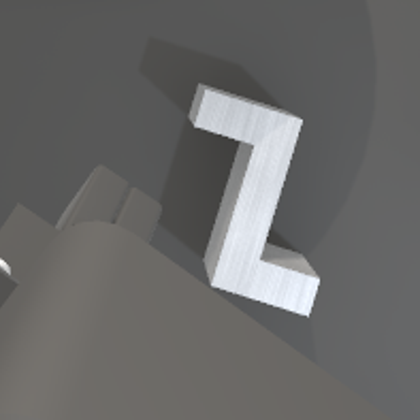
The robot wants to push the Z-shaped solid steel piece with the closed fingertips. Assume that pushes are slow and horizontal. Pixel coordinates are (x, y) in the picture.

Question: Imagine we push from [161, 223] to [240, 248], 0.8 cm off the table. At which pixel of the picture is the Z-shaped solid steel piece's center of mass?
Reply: [250, 193]

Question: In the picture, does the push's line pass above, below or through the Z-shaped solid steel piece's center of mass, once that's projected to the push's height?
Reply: Below it

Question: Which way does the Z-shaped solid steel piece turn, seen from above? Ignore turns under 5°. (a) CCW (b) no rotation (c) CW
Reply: a
